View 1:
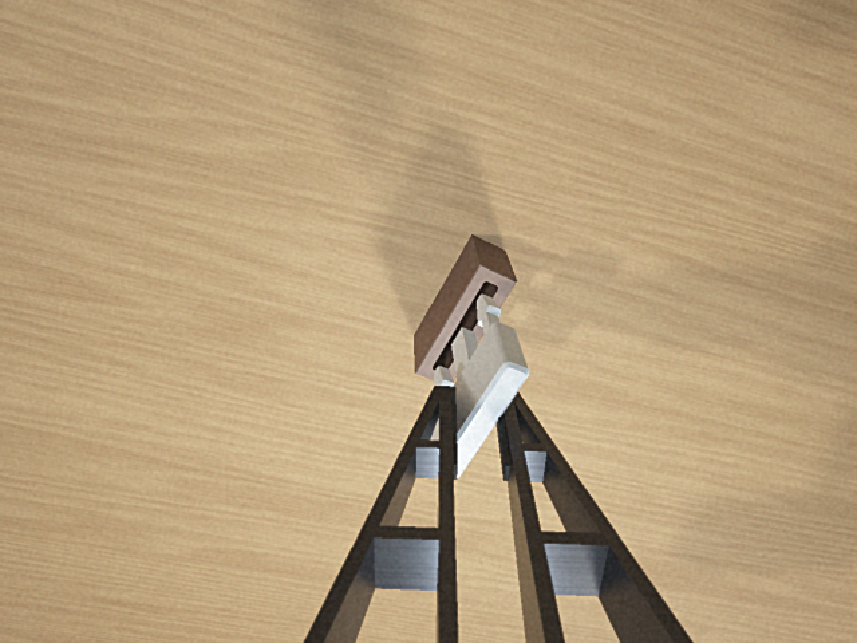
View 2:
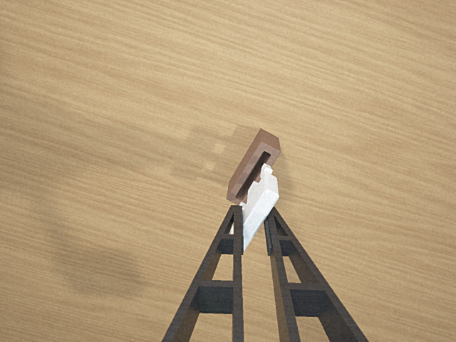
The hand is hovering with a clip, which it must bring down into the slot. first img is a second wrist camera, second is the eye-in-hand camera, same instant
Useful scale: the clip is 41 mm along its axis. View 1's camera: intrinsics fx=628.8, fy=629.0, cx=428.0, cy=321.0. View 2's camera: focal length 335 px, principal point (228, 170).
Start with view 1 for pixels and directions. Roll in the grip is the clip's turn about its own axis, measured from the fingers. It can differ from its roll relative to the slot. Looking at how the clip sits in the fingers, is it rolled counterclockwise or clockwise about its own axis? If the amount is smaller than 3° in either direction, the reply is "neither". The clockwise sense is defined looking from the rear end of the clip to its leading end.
Clockwise

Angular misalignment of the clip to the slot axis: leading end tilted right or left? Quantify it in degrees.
Left, 1°

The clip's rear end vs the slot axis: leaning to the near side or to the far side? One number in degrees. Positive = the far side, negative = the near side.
2

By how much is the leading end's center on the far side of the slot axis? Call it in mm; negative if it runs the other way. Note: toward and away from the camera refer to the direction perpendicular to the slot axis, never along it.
-2

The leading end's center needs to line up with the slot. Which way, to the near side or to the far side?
Far side

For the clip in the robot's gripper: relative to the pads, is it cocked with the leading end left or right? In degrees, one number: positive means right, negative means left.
-4
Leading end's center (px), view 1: (462, 337)
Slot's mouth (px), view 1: (464, 329)
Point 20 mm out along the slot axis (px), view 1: (470, 363)
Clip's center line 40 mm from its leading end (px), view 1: (479, 423)
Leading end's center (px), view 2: (254, 186)
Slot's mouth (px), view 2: (252, 176)
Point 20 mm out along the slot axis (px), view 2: (252, 192)
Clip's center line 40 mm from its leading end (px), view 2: (252, 224)
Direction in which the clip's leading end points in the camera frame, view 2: [0.09, -0.39, 0.92]
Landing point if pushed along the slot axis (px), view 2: (254, 180)
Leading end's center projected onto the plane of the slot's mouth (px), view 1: (460, 323)

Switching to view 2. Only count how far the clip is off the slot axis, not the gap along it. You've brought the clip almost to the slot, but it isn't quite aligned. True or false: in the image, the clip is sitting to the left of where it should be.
False

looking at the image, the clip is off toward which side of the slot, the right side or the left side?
the right side

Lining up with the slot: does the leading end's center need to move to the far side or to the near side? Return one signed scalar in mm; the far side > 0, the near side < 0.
-2

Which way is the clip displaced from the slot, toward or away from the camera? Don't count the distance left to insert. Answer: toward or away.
away
